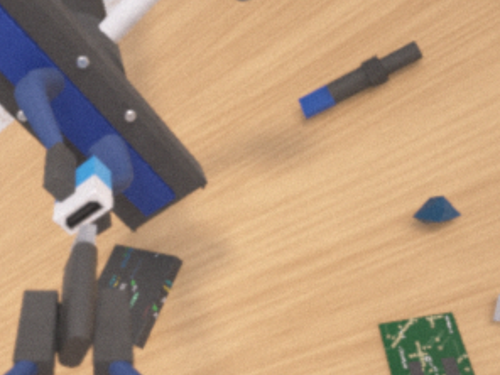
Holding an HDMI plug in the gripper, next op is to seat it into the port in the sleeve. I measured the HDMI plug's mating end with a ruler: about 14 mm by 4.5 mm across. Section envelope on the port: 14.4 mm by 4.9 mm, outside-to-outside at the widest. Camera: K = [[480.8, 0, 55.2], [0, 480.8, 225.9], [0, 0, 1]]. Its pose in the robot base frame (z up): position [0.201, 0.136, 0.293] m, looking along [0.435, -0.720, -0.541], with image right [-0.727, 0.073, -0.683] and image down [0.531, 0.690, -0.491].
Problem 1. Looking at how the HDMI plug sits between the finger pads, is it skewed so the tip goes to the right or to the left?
right
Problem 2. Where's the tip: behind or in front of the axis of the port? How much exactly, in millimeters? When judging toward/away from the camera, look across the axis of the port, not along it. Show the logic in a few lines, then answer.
Tip at [81, 239], port at [82, 214]
Gap along the axis ≈ 13.8 mm
Pushed straight in, it lands at [82, 214]
Its miss has a component of 0.1 px away from the viewer
Scale that way ≈ 2.48 px/mm
Offset = 0.1 / 2.48 = 0.0 mm
Final answer: 0.0 mm
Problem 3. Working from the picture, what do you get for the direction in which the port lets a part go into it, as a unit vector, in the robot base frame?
[0.00, -0.98, -0.19]
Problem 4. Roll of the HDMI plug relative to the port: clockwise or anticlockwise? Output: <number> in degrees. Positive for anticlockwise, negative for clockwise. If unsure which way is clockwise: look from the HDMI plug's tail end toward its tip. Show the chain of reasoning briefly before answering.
Across its tip, its midline runs from [74, 237] to [88, 241]
Matched to the port, that would run from [76, 234] to [86, 243]
So it's rolled about 31° anticlockwise
Final answer: 31
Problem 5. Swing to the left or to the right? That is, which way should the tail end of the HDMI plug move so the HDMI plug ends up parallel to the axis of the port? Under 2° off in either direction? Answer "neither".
neither
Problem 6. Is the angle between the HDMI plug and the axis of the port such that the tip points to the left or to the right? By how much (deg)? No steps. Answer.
1° right
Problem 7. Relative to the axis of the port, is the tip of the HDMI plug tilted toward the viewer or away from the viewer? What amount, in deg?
4° toward
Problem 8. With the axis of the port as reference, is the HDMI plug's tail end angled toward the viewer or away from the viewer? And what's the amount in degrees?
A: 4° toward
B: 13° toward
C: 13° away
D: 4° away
D
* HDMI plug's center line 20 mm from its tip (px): [78, 286]
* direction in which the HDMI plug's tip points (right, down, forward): [0.08, -0.64, 0.76]
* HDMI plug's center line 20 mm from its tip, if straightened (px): [80, 282]
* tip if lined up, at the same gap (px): [81, 239]
